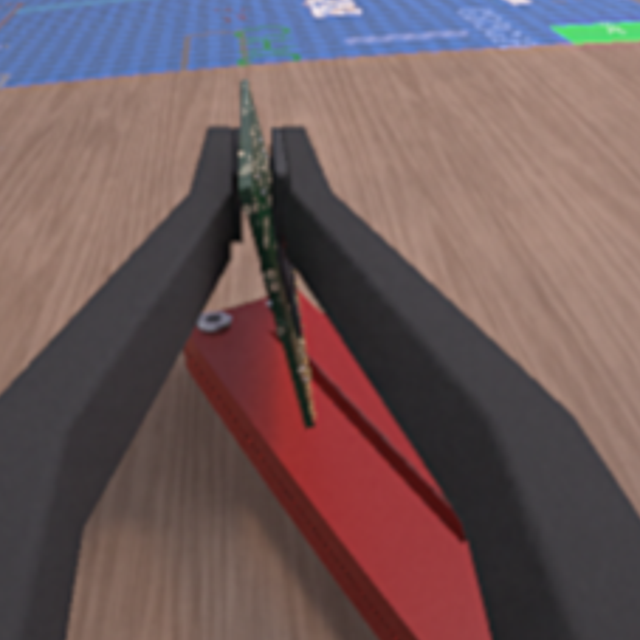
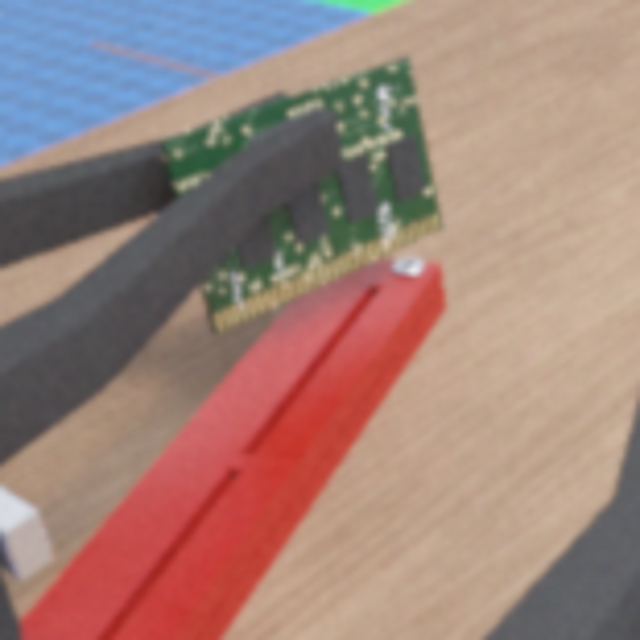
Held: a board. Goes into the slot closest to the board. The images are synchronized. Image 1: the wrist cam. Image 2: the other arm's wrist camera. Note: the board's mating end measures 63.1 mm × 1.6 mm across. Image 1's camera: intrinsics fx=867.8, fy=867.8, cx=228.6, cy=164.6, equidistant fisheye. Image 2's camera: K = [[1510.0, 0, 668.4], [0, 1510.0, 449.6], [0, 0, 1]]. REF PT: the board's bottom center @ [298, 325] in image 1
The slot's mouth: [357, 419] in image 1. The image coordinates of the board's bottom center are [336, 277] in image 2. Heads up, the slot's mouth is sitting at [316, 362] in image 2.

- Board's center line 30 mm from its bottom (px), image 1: [256, 166]
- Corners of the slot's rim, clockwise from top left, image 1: [268, 331], [281, 327], [477, 534], [461, 542]
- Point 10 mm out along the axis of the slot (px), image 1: [357, 370]
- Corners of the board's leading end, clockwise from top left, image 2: [217, 331], [435, 230], [440, 230], [222, 332]
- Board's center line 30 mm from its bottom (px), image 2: [302, 134]
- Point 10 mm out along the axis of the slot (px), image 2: [308, 319]
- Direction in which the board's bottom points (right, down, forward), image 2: [0.13, 0.89, 0.43]
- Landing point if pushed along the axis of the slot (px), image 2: [343, 317]
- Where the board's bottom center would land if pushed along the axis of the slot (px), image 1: [300, 368]

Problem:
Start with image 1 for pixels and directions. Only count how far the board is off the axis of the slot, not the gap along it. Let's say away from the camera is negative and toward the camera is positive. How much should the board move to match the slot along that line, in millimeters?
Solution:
+15 mm

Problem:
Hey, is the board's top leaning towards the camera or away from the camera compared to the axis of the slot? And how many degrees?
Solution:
Away, 3.5°

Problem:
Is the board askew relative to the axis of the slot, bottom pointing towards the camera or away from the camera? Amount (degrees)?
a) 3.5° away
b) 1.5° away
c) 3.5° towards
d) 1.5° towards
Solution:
c

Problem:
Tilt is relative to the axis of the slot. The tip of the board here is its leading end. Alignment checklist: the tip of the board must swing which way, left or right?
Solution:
left

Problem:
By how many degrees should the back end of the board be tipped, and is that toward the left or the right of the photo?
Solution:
9.9°, toward the right.

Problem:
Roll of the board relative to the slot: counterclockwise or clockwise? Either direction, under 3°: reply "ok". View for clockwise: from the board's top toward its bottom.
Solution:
Clockwise

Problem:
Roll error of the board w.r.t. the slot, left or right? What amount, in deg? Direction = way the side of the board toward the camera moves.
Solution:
Left, 22.7°

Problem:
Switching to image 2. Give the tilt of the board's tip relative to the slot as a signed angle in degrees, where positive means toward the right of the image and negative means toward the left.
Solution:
+2.8°

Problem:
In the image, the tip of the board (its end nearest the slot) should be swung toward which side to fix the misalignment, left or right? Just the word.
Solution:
left
